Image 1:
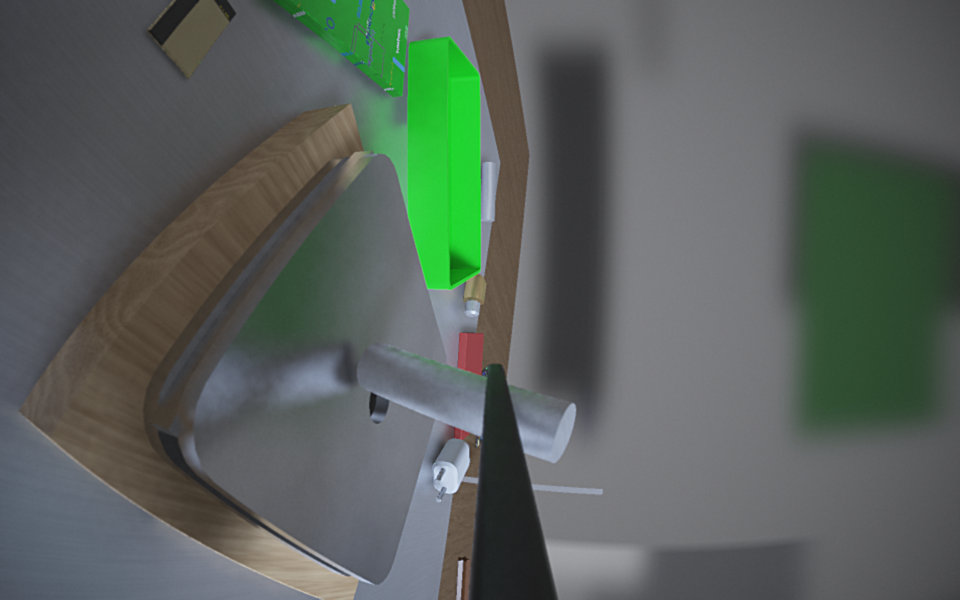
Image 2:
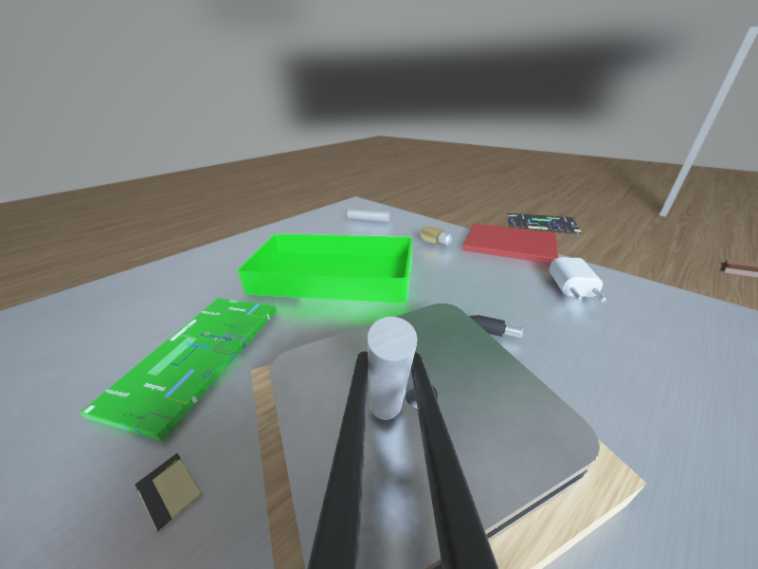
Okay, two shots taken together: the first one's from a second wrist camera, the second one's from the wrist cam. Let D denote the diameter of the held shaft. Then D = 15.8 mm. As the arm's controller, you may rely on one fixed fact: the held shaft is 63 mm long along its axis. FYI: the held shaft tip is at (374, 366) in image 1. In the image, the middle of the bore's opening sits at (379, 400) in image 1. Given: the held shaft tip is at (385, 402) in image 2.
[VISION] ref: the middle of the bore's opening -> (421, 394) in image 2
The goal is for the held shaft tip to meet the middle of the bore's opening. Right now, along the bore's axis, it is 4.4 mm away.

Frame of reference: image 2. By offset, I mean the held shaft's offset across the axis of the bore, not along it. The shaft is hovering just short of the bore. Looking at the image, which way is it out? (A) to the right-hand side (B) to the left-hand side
B
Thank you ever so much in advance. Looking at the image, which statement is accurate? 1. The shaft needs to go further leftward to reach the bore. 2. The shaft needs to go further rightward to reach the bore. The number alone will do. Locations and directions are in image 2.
2
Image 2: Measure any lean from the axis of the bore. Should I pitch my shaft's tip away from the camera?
No.
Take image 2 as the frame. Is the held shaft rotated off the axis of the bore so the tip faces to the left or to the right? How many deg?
4.4° left
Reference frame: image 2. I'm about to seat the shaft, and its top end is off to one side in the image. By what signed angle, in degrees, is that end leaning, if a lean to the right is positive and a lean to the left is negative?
4.4°
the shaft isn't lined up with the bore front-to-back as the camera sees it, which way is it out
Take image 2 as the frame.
forward, toward the camera
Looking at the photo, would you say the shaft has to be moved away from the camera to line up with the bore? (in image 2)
Yes
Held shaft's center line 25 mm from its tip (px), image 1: (438, 390)
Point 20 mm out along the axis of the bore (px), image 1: (433, 407)
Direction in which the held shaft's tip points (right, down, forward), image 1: [-0.86, -0.19, 0.48]
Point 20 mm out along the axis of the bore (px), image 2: (422, 367)
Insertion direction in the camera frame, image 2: [0.04, 0.84, 0.55]
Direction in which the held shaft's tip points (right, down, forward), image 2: [-0.02, 0.63, 0.78]
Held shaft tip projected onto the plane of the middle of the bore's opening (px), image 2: (385, 408)
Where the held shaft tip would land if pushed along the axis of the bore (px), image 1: (362, 365)
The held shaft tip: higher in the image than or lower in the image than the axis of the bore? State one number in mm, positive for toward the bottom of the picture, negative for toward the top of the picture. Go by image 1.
-11
